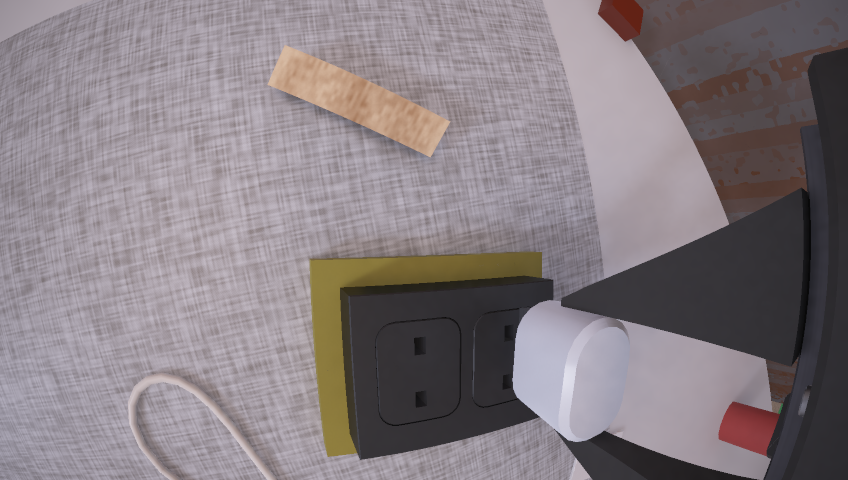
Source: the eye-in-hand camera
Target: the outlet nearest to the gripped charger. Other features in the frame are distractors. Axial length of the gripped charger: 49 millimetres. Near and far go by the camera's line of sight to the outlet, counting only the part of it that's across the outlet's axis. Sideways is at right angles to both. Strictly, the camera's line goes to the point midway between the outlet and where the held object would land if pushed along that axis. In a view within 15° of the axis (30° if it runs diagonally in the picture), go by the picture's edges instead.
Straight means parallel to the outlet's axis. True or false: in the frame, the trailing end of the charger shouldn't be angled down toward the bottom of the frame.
True

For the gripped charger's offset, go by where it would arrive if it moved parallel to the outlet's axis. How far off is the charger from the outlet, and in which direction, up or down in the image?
8.4 mm up

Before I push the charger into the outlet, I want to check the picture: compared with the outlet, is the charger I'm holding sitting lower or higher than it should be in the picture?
higher

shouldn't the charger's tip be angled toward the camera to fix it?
yes

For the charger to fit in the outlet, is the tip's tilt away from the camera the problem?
Yes

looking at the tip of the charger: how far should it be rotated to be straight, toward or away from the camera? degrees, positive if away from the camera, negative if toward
-5°
